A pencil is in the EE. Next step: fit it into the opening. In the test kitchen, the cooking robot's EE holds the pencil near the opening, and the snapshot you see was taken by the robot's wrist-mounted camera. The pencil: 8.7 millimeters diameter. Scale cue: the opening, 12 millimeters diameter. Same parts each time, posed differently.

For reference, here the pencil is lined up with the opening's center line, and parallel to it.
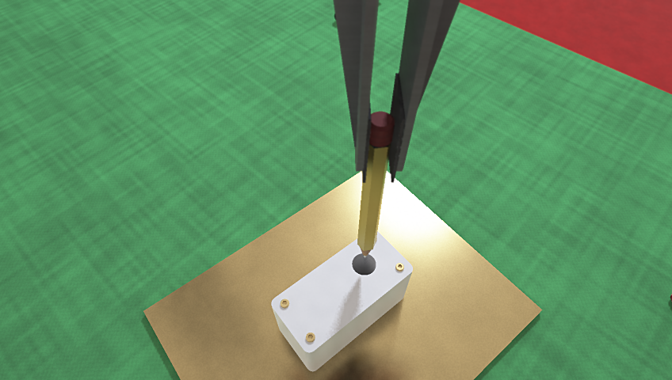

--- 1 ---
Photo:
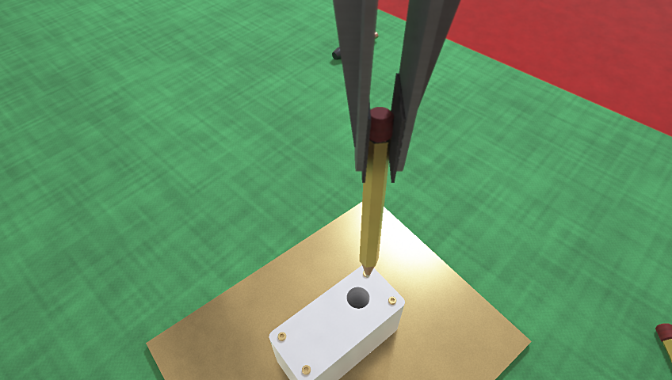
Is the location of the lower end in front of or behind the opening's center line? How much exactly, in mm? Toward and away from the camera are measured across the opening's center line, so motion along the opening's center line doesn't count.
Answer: In front, 2 mm
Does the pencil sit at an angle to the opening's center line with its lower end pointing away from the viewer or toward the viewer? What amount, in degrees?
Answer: Toward, 5.5°
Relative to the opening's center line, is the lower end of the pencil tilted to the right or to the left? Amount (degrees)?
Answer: Right, 1.0°
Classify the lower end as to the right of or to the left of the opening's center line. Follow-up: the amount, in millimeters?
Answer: Right, 4 mm
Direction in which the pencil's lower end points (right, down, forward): [0.01, 0.71, 0.71]
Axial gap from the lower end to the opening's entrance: 28 mm

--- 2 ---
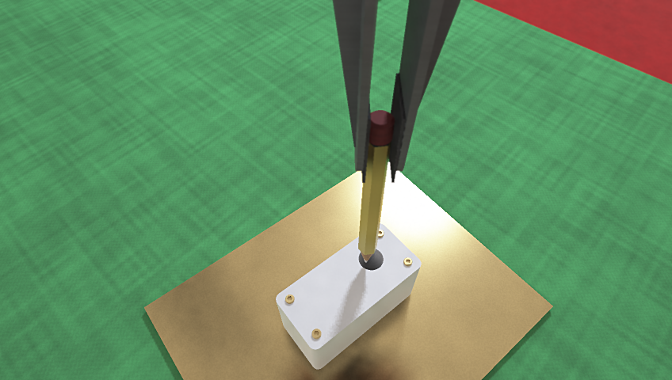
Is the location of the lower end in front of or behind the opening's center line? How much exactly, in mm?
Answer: In front, 3 mm
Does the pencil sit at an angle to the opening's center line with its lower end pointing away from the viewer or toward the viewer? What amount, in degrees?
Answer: Toward, 2.1°
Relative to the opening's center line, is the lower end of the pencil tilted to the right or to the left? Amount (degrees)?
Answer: Right, 0.6°
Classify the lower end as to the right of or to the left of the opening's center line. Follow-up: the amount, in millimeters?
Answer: Left, 2 mm
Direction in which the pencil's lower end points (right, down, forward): [0.00, 0.62, 0.78]
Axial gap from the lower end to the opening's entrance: 1 mm

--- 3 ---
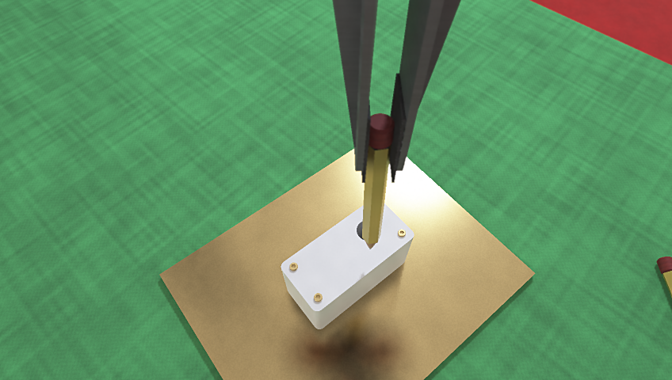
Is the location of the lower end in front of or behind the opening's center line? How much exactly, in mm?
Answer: In front, 15 mm
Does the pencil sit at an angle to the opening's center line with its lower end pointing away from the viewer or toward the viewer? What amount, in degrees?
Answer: Toward, 0.3°
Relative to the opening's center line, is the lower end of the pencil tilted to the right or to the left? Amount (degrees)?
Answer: Right, 2.0°
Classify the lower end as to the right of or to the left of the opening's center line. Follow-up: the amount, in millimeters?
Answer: Right, 3 mm
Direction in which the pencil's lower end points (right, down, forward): [0.03, 0.54, 0.84]
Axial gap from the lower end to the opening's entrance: 10 mm

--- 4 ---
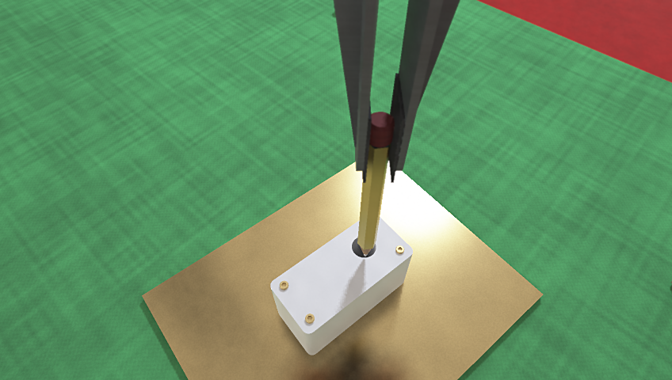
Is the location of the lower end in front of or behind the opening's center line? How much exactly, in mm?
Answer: In front, 5 mm
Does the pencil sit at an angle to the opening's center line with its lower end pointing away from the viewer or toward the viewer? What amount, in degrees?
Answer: Away, 0.6°
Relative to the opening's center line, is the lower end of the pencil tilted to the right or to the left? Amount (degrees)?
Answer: 0.0°
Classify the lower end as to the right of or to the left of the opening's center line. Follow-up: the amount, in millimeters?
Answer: Right, 1 mm
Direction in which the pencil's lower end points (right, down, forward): [0.00, 0.59, 0.81]
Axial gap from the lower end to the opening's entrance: 2 mm

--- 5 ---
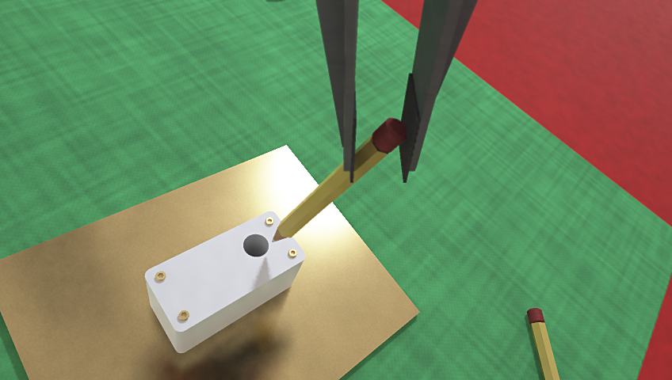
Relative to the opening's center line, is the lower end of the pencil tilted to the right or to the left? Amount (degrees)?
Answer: Left, 16.4°
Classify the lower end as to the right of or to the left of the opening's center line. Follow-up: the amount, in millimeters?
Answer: Right, 7 mm
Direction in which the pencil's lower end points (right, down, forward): [-0.54, 0.48, 0.70]
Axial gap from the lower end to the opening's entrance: 6 mm

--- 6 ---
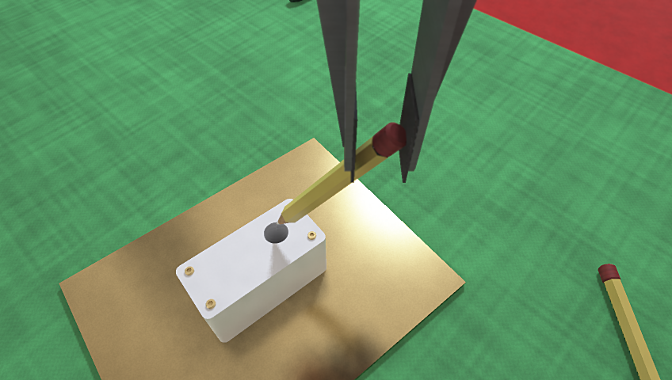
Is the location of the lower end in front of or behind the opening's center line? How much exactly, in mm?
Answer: Behind, 1 mm
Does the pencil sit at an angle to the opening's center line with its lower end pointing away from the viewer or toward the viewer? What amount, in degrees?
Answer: Away, 18.9°
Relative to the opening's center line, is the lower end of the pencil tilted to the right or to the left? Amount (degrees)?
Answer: Left, 27.4°
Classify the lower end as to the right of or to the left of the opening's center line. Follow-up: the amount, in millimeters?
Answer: Right, 2 mm
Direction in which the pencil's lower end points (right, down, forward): [-0.52, 0.37, 0.77]
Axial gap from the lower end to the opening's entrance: 6 mm

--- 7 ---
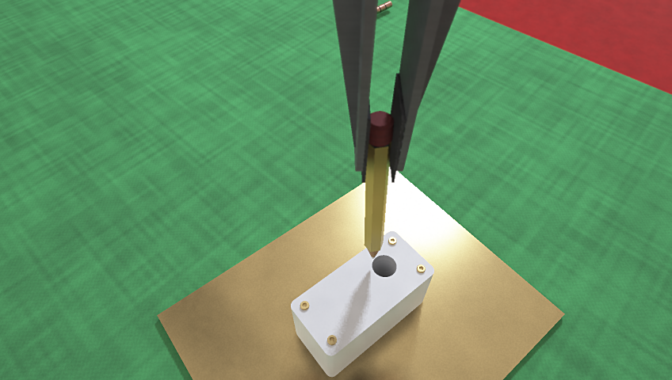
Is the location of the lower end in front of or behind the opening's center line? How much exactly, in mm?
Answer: 0 mm
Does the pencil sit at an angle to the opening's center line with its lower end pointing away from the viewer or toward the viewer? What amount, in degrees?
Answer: Away, 1.7°
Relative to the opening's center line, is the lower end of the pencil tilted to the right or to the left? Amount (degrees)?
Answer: Right, 2.3°
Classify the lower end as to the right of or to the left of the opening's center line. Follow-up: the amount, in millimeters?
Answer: Left, 6 mm
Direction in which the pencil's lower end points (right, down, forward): [0.05, 0.60, 0.80]
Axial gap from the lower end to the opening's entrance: 5 mm
